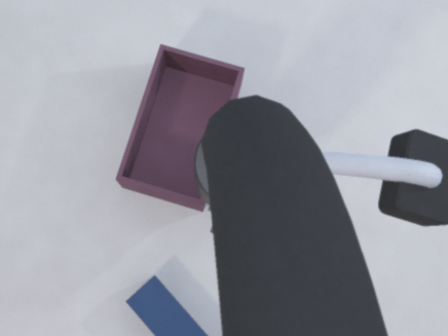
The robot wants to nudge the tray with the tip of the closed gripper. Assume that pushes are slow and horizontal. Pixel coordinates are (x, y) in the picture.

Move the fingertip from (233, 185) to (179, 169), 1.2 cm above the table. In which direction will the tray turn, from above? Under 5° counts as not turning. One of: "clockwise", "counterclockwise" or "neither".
clockwise

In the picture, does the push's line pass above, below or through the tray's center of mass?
Below it

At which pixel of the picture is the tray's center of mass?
(182, 130)
